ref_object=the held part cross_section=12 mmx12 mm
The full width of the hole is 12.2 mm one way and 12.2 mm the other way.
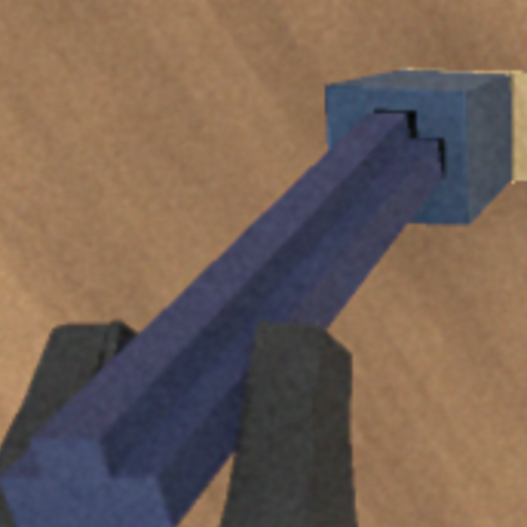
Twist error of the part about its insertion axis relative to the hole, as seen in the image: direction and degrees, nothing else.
counterclockwise 4°

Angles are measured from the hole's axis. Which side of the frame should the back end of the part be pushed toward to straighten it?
Right

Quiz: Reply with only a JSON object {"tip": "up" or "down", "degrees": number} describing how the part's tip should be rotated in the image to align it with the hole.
{"tip": "down", "degrees": 14}
